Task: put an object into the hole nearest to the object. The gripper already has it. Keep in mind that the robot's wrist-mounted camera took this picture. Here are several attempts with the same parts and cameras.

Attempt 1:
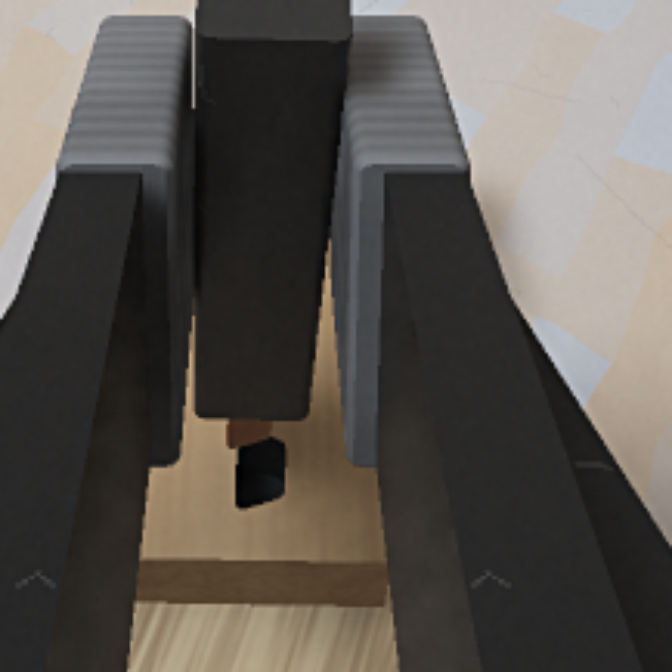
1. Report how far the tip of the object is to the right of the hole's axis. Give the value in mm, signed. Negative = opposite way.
-1.1
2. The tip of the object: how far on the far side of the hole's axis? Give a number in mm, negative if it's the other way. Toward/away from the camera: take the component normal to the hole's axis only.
2.4
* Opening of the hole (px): (260, 468)
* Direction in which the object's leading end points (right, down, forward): [-0.04, 0.70, 0.71]

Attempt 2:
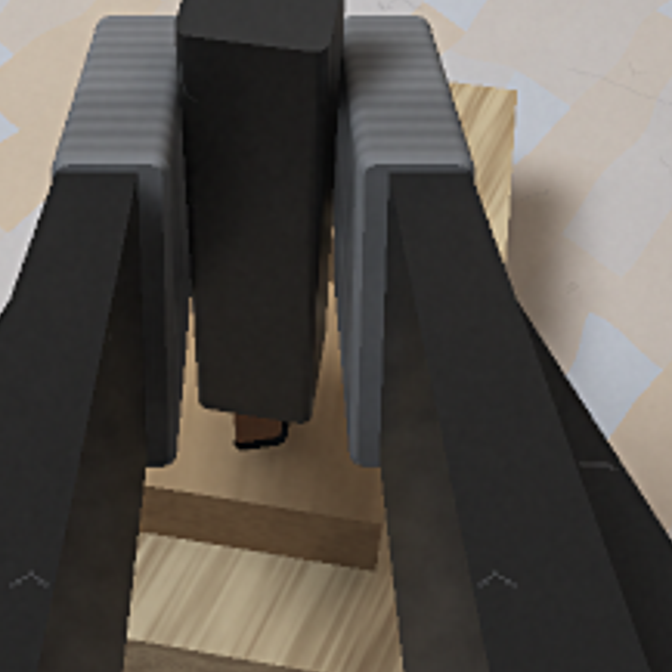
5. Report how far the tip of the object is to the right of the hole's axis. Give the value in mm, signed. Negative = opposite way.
-0.2
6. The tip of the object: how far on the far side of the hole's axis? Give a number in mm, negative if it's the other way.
0.1
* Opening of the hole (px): (265, 412)
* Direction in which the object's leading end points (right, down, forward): [0.00, 0.69, 0.72]

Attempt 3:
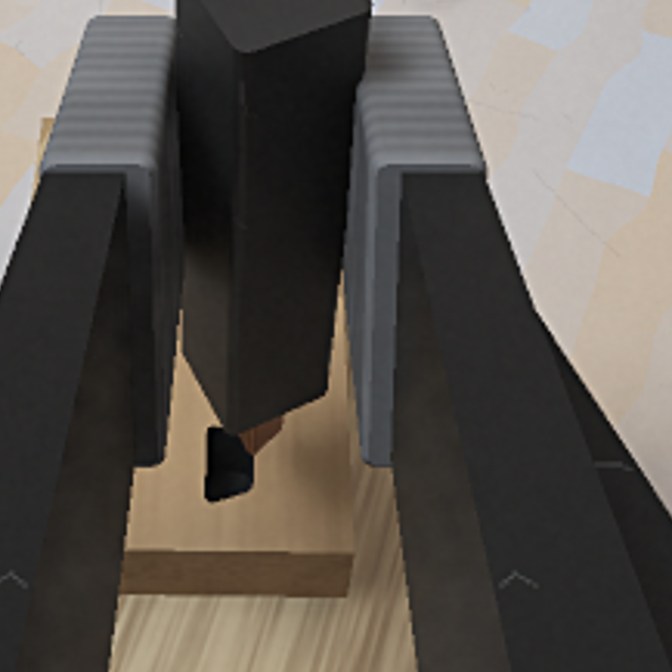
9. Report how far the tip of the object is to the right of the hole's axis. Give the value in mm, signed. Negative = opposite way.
2.0
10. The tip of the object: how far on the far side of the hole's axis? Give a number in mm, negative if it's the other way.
-0.8
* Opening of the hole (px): (229, 463)
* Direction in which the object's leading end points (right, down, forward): [-0.03, 0.71, 0.71]

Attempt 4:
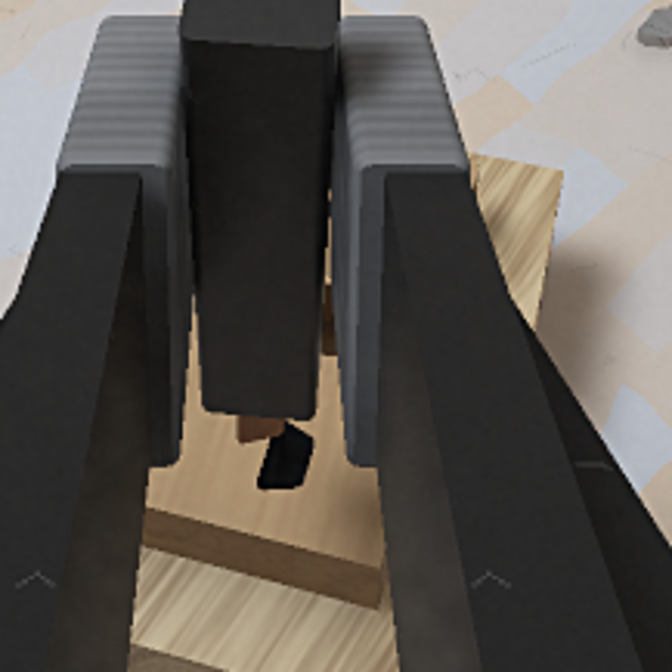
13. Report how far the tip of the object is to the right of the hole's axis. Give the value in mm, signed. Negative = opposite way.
-2.2
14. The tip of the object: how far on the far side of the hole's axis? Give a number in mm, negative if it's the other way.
-4.4
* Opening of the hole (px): (287, 457)
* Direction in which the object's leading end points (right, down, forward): [0.00, 0.69, 0.72]

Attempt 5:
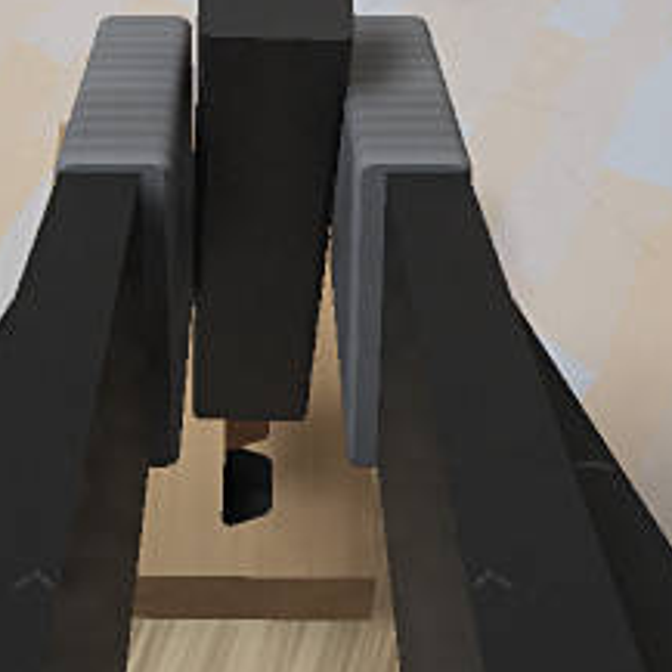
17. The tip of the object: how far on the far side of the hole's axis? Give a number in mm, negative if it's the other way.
2.9
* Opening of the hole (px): (247, 484)
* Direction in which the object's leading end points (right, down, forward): [-0.04, 0.71, 0.71]
